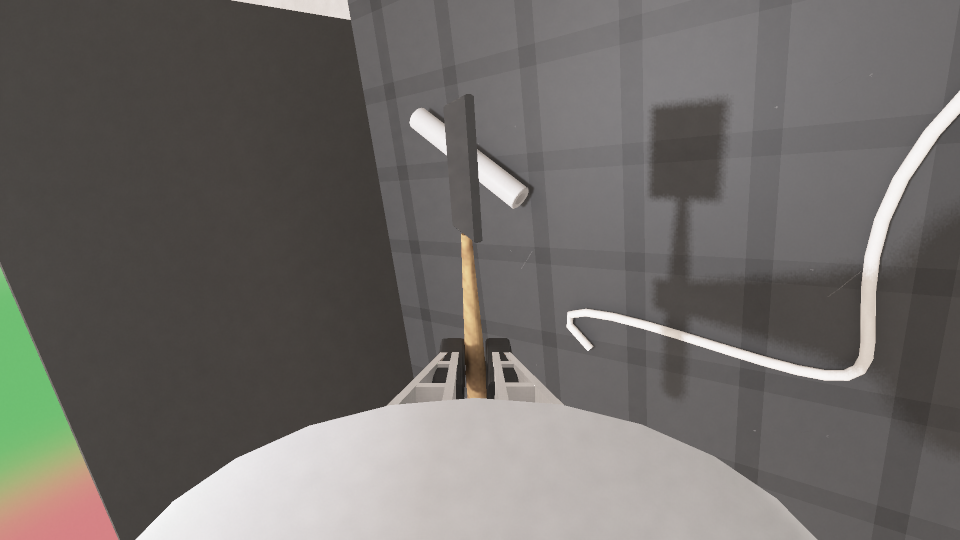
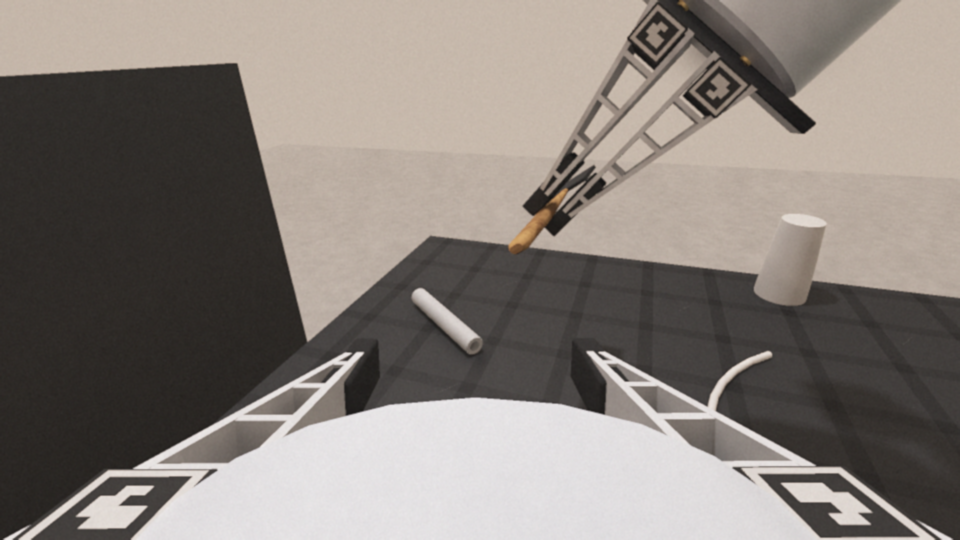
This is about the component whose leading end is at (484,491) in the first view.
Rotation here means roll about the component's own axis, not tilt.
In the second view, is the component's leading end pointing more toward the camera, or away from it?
toward
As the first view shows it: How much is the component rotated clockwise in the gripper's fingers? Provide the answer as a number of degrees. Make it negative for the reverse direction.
-15
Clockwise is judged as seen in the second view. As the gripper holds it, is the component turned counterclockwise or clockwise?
clockwise
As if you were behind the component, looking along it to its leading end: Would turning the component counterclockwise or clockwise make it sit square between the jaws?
clockwise
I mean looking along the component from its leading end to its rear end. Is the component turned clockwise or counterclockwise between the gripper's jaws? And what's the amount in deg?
clockwise, 15°
